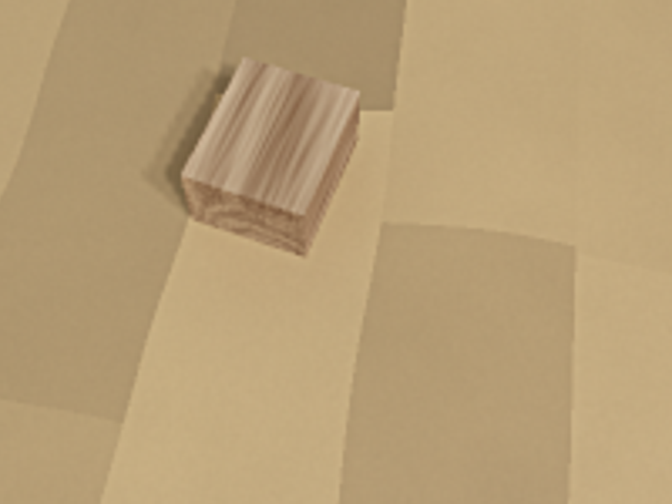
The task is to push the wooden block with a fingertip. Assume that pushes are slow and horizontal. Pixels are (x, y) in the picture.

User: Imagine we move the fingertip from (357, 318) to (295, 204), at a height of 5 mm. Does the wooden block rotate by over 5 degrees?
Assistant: Yes.
